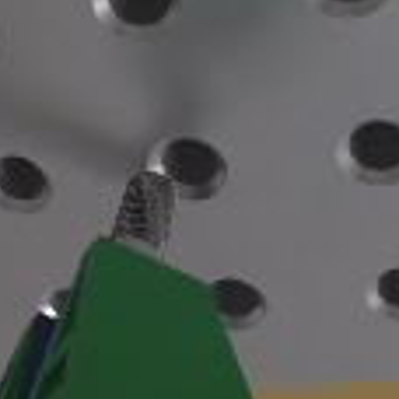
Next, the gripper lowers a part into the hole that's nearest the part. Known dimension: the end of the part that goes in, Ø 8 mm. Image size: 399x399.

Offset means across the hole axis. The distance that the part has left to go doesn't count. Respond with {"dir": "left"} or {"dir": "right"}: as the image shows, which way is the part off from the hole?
{"dir": "left"}
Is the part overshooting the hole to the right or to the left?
left
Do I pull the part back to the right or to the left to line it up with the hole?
right
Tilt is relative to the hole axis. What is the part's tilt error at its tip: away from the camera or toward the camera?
The tip is off by 5° away from the camera.
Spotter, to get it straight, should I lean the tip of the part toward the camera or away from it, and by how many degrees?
Toward the camera, 5°
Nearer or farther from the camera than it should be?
farther
